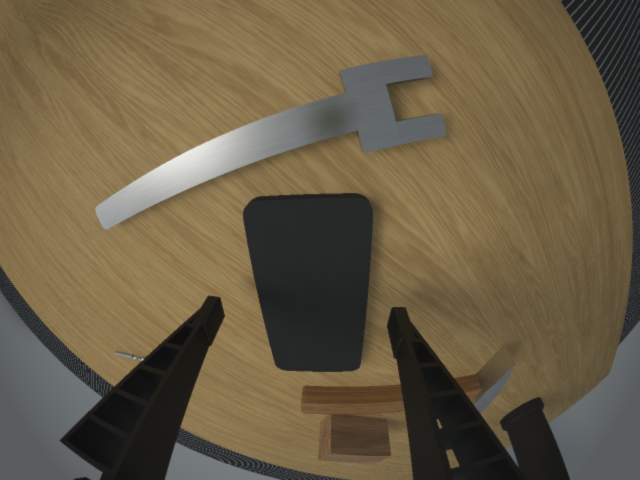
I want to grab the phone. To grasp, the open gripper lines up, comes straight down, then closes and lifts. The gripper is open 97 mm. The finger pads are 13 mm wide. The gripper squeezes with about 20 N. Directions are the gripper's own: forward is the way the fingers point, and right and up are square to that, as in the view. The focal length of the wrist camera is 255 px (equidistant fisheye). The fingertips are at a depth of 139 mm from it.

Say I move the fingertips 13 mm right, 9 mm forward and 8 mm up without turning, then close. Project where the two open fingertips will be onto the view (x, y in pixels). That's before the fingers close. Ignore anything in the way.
(245, 289) and (408, 296)

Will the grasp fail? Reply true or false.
true

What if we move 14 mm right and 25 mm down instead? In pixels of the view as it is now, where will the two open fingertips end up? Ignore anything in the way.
(250, 337) and (401, 343)
